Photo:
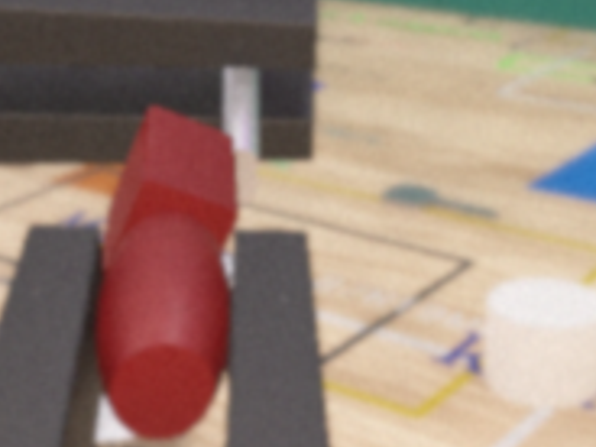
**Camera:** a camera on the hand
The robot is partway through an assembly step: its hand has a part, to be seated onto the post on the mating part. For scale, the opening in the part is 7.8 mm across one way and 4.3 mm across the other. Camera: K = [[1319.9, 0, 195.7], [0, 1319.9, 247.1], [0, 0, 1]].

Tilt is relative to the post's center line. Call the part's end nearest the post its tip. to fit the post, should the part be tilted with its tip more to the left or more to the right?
right
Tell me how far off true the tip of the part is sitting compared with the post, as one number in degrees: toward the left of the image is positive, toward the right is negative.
2°
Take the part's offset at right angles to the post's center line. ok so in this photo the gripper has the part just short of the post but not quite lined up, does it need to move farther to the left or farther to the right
farther to the right
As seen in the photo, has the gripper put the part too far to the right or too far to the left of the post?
It has put it too far to the left.
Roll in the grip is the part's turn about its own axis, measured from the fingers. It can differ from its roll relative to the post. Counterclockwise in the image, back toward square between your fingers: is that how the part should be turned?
Yes
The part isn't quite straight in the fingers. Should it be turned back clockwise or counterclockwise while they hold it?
It should be turned back counterclockwise, 22 degrees.
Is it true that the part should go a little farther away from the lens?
Yes
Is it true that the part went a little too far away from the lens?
No
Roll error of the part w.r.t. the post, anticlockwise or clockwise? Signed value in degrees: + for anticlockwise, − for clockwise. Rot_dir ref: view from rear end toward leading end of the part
-23
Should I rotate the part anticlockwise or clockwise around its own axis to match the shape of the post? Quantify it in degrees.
23 degrees anticlockwise
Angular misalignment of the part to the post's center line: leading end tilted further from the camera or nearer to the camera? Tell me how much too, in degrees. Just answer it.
12 degrees further
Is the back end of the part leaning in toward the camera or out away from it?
toward
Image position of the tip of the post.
(240, 177)
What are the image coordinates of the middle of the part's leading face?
(170, 174)
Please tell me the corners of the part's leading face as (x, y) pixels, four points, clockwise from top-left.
(150, 103), (236, 135), (189, 240), (105, 211)
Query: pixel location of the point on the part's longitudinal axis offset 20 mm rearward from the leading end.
(166, 271)
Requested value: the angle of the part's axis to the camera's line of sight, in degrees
25
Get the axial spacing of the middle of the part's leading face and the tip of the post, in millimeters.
5.8
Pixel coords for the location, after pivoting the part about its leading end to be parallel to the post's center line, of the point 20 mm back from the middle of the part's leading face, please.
(159, 309)
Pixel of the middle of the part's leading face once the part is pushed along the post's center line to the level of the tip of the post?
(173, 140)
